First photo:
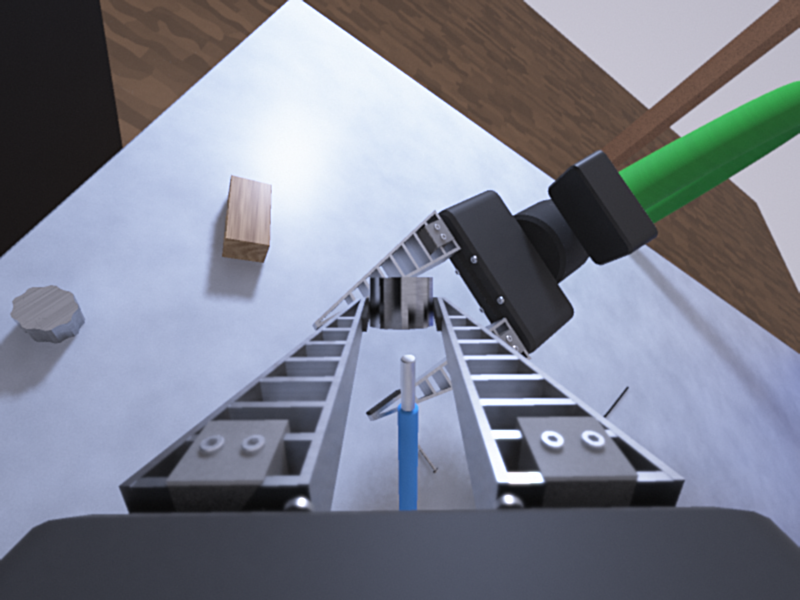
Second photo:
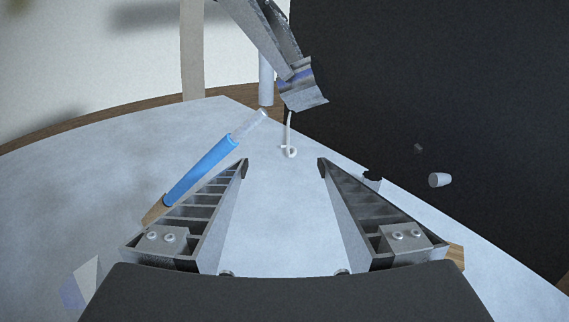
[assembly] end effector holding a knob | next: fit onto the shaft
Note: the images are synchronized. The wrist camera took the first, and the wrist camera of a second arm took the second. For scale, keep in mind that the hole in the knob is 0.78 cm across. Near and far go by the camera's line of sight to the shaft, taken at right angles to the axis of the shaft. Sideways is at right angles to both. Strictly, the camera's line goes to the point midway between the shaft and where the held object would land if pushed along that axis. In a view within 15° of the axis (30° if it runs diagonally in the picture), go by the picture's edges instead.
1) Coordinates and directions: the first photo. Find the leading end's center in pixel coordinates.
(401,325)

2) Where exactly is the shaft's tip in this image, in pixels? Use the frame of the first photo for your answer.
(408,358)

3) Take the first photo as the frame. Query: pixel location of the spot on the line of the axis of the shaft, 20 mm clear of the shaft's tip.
(408,322)

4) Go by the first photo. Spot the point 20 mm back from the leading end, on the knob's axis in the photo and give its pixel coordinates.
(401,282)

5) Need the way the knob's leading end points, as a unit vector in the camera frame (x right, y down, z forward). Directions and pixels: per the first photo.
[0.01, 1.00, 0.06]

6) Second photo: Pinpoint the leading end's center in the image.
(288,90)

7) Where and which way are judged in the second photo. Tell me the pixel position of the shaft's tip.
(264,111)

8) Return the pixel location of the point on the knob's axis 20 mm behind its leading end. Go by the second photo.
(317,79)

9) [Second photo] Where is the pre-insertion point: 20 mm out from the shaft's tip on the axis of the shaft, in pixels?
(288,91)

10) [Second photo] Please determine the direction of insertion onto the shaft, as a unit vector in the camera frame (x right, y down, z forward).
[-0.75, 0.53, 0.40]

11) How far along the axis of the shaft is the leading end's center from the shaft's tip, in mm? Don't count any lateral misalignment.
19.5 mm

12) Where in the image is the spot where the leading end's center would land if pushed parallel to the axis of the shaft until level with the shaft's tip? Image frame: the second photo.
(265,109)

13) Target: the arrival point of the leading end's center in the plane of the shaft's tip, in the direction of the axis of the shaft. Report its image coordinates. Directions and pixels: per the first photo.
(401,361)

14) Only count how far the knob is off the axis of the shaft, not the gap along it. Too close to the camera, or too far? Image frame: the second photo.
Too far.

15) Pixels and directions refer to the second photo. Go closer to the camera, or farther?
Closer.

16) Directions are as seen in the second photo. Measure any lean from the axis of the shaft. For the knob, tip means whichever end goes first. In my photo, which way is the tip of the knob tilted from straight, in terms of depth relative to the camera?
Away from the camera

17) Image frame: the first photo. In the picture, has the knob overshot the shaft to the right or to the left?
It has overshot to the left.

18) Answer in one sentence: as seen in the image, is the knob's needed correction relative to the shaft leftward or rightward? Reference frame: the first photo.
Its needed correction is rightward.
